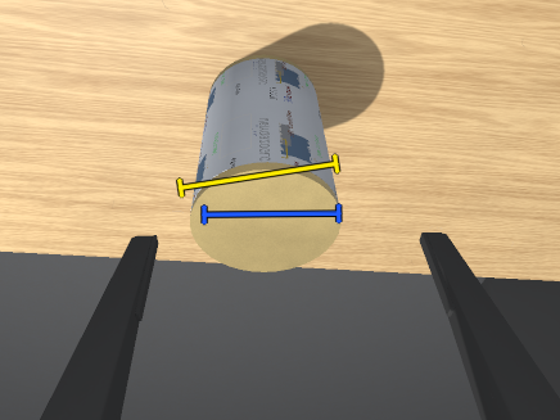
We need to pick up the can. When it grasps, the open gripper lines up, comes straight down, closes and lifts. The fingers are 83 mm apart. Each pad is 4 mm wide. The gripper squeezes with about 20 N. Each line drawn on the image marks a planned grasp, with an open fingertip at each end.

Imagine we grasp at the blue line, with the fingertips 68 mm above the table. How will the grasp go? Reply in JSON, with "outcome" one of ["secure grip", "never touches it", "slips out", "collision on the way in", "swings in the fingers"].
{"outcome": "slips out"}
